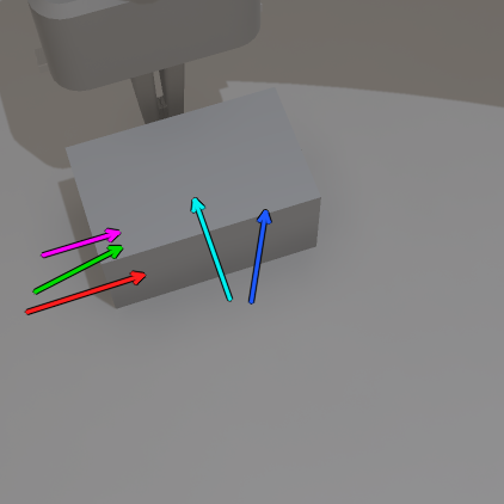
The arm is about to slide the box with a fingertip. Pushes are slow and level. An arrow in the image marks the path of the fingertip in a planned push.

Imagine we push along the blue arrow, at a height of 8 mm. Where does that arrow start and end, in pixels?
From (251, 301) to (265, 211)

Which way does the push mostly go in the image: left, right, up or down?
up

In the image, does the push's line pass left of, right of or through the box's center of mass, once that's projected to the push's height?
Right of it

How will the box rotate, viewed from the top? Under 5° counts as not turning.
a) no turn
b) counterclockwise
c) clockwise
b
